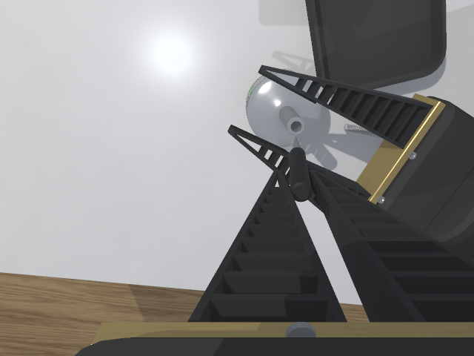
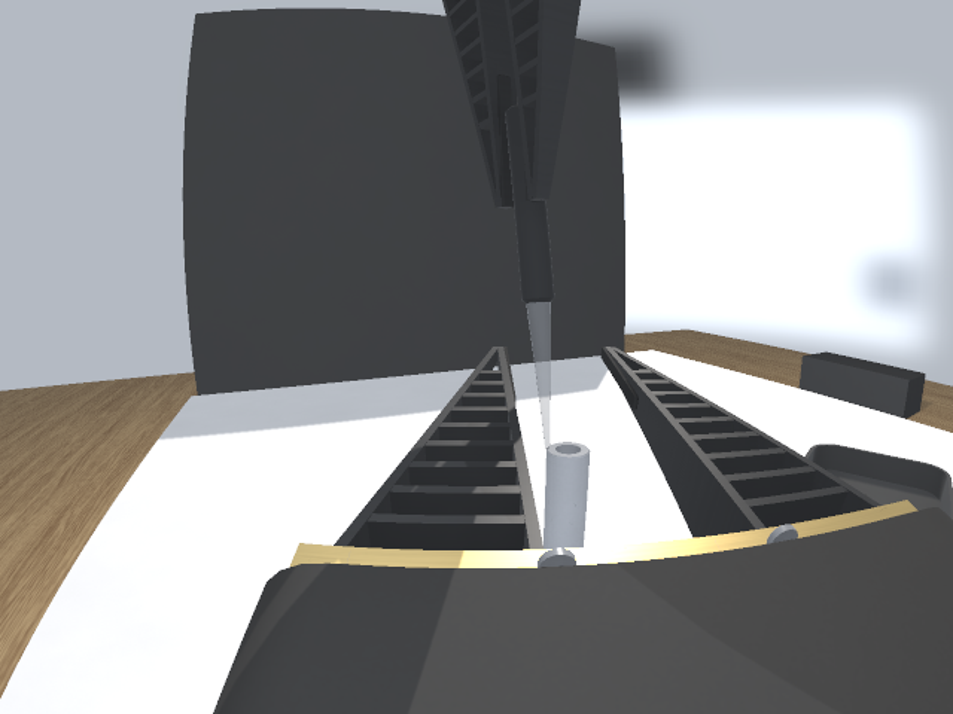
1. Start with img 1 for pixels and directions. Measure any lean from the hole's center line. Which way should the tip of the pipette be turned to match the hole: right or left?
Left

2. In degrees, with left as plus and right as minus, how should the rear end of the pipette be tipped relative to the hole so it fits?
-9°

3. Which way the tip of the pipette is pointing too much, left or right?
It points too much to the right.

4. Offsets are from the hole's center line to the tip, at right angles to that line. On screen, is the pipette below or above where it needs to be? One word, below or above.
below

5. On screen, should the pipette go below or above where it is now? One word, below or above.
above

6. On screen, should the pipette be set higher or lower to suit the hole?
higher

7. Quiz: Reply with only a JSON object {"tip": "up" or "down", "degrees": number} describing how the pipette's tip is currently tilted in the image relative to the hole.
{"tip": "down", "degrees": 2}

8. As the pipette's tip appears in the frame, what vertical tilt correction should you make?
Tip tilted up
